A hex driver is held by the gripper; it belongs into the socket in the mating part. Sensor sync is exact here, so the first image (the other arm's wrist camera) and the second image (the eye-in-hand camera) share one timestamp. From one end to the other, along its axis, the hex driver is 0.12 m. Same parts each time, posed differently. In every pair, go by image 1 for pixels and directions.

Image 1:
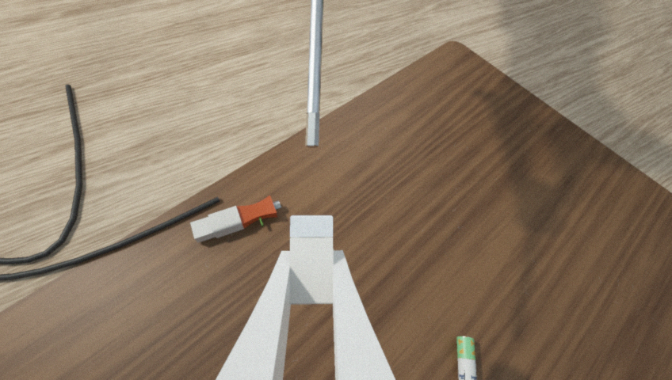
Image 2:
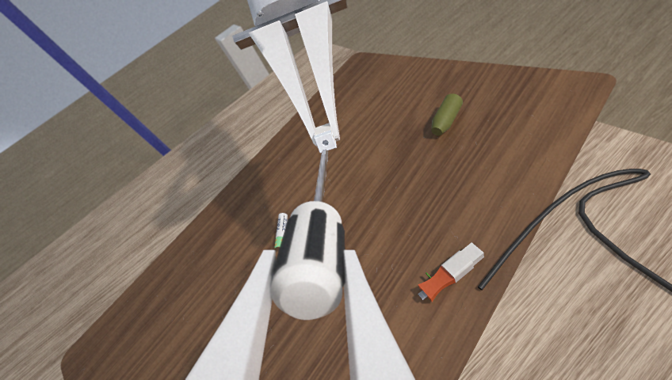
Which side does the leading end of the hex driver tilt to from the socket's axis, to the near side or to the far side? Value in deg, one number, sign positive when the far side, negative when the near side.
3

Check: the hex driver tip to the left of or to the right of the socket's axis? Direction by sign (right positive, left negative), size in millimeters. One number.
-0.2

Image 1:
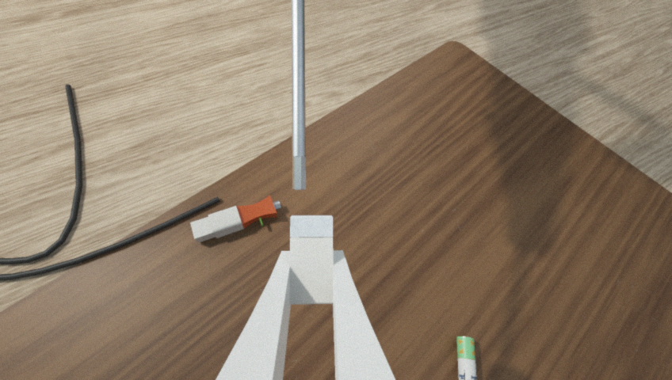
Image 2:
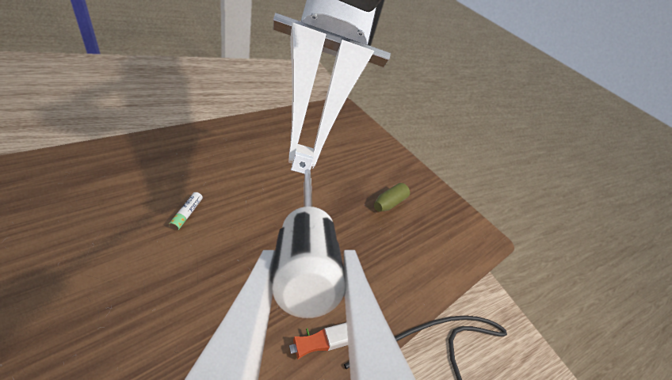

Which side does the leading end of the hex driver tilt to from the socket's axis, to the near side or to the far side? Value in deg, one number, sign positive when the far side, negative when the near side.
6

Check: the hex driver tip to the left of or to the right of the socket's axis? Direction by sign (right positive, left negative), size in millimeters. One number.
-4.0

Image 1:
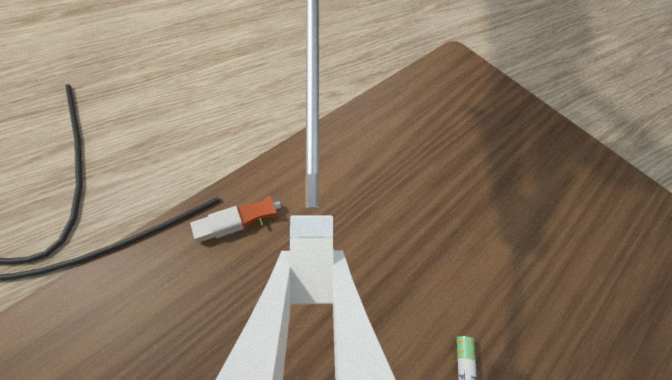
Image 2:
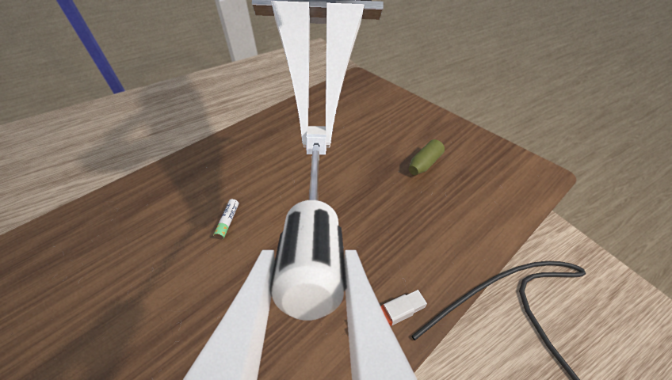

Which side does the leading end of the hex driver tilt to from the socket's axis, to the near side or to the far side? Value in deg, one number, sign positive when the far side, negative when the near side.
0

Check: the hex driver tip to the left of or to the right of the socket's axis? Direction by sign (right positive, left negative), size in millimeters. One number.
0.0

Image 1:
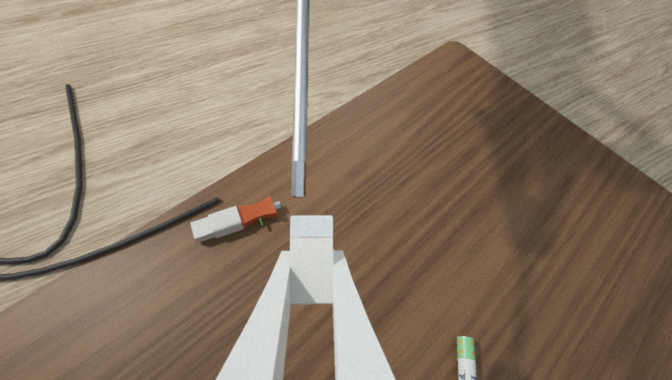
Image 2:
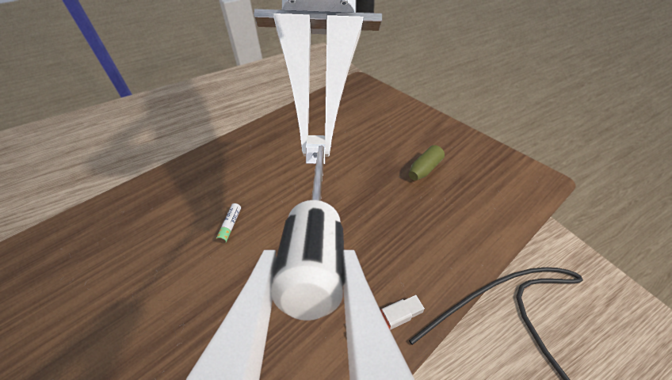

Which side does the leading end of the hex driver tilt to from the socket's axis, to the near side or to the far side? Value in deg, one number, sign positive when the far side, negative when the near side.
0

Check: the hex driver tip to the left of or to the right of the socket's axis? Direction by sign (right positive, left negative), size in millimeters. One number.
-4.0
